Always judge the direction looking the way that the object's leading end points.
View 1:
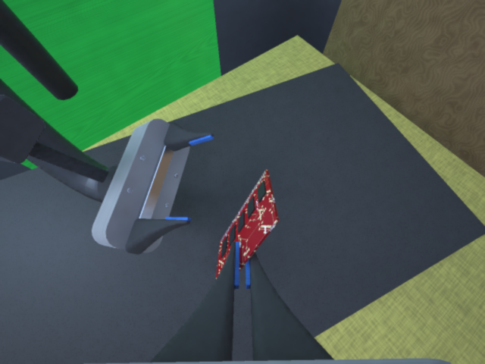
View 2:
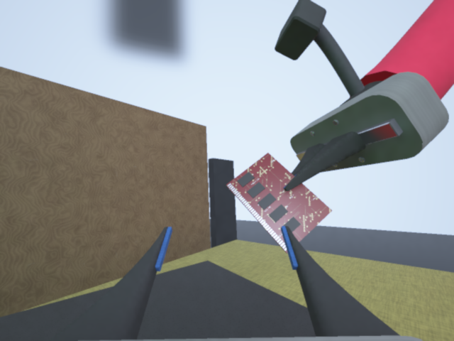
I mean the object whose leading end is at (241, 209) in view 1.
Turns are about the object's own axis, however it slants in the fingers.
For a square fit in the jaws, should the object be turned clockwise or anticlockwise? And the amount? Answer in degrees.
27 degrees anticlockwise
